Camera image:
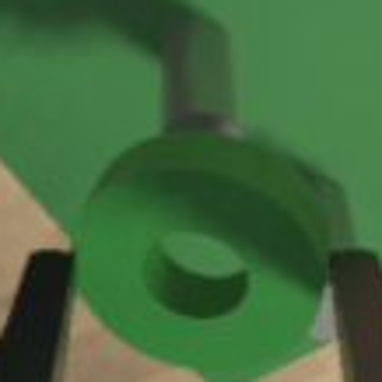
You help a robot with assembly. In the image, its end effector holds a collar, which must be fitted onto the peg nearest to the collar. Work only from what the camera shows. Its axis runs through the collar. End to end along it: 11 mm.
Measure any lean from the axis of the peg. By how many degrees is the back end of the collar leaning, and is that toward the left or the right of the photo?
12.8°, toward the left.
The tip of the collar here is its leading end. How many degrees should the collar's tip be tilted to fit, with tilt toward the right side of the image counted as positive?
-12.8°
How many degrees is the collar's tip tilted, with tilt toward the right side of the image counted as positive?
12.8°
